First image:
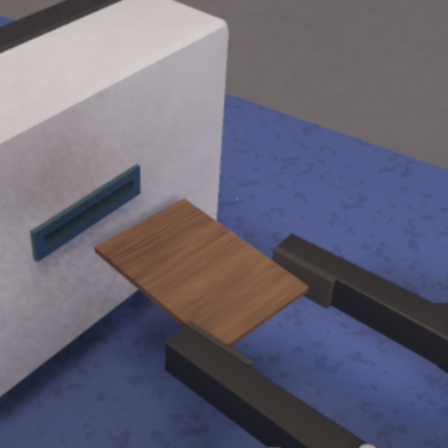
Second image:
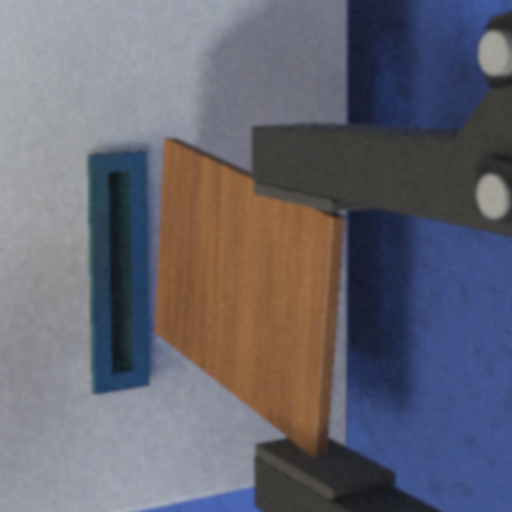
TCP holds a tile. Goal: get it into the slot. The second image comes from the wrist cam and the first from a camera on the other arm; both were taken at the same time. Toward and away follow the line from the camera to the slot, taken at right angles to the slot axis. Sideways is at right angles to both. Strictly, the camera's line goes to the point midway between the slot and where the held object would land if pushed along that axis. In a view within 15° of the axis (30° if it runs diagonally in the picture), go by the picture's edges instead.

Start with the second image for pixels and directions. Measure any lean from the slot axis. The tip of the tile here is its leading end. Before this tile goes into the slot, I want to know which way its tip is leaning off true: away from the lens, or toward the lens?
Toward the lens
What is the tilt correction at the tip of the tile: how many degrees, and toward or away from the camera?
3° away from the camera
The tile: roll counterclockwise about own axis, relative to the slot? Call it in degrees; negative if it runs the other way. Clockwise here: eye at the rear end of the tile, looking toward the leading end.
0
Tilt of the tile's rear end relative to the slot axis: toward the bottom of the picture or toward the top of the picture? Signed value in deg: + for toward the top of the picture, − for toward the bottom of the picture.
-7
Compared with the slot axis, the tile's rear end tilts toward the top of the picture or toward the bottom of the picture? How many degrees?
7° down
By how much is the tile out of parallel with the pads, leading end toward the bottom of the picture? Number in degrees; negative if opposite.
-7
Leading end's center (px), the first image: [140, 223]
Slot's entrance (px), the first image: [91, 212]
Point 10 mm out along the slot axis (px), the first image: [114, 226]
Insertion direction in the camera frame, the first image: [-0.77, -0.42, 0.48]
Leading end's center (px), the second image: [164, 236]
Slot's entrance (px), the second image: [121, 272]
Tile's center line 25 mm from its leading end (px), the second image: [232, 278]
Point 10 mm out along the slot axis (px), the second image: [143, 282]
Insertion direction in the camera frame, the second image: [-0.48, -0.07, 0.88]
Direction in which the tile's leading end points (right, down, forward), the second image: [-0.48, -0.20, 0.85]
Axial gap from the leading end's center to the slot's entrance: 12.9 mm
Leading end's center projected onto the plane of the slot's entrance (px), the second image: [134, 225]
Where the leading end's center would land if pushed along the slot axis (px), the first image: [111, 206]
